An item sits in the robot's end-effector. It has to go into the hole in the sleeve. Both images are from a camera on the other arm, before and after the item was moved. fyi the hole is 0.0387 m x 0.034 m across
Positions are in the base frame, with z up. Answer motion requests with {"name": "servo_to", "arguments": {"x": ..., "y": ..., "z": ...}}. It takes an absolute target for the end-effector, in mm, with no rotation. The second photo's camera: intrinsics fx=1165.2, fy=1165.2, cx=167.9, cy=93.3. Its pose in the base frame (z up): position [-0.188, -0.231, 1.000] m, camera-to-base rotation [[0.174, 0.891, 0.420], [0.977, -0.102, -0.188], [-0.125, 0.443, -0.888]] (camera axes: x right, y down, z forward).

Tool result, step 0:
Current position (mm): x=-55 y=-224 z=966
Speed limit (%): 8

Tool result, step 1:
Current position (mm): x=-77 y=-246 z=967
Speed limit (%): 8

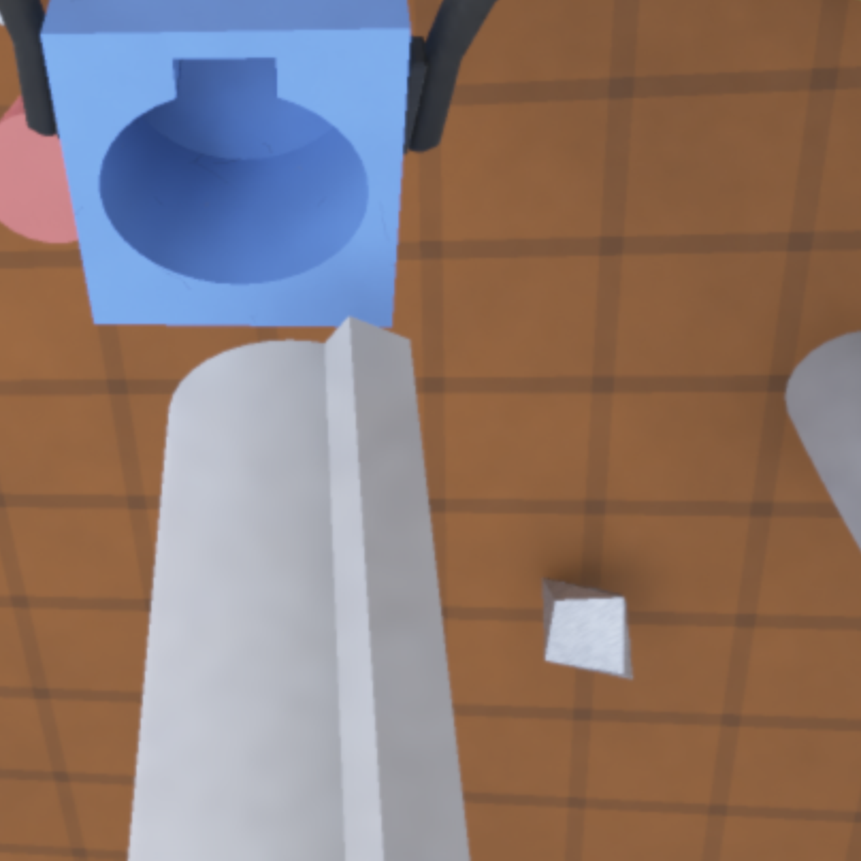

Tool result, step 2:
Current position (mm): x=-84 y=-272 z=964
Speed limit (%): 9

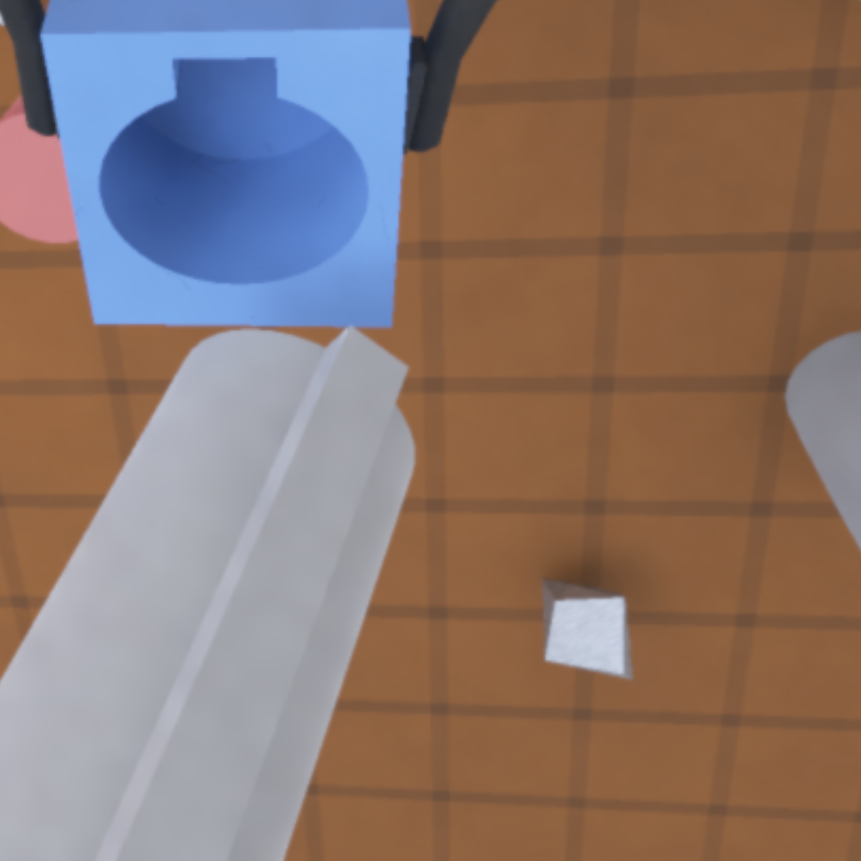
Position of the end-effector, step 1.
x=-77 y=-246 z=967
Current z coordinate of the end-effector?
964 mm
